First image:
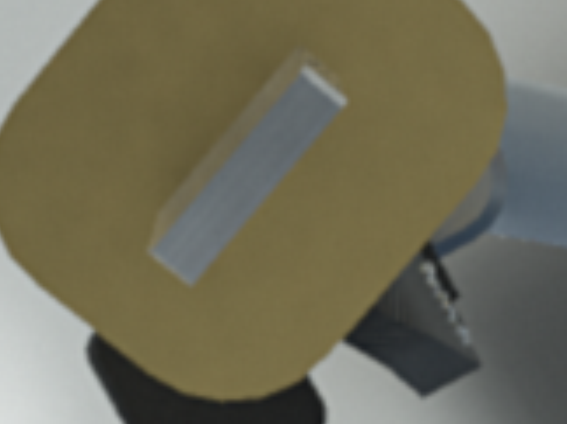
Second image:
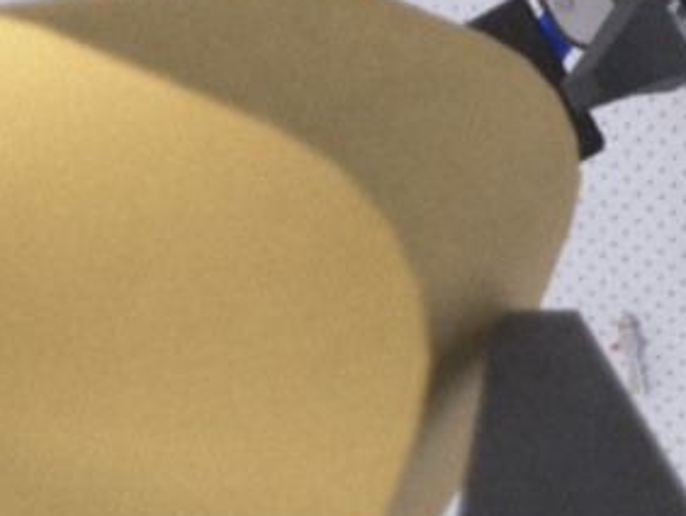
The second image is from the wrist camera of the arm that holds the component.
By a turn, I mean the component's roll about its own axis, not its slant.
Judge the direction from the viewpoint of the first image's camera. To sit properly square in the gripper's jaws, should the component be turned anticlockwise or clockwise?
clockwise
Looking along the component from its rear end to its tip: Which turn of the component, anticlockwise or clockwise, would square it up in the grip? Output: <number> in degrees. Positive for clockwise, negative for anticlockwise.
-20.8
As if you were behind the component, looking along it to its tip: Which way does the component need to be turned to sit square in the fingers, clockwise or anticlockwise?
anticlockwise
